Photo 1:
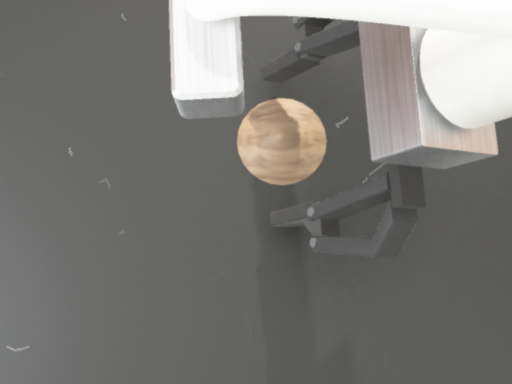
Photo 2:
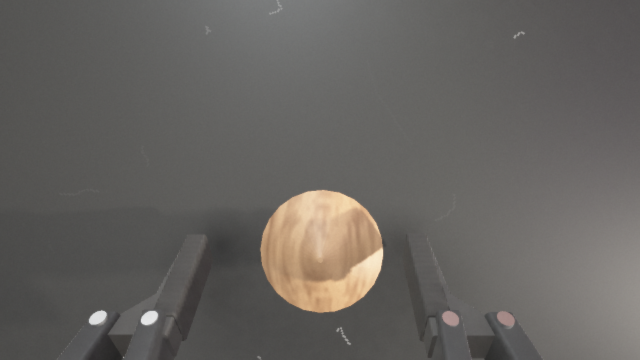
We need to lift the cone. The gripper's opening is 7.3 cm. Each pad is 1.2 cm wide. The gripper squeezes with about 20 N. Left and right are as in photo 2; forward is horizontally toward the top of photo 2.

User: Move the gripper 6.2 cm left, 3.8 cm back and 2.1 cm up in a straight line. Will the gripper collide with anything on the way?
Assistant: No
